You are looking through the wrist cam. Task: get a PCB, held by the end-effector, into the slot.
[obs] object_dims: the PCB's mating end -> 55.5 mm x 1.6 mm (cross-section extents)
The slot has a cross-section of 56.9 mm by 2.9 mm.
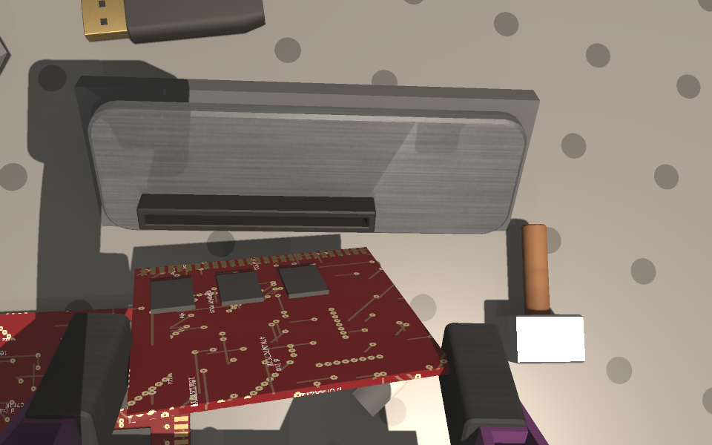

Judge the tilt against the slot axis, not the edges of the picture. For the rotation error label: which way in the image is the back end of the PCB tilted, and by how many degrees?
Right, 10°
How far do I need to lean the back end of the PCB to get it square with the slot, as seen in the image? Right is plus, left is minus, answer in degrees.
-10°
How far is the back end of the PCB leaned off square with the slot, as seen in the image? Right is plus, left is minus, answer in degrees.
10°
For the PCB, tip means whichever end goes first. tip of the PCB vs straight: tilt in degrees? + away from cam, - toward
+16°
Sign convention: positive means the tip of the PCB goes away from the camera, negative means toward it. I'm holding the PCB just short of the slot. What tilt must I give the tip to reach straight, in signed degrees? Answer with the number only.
-16
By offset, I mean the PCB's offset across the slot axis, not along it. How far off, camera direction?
1 mm too far from the camera.
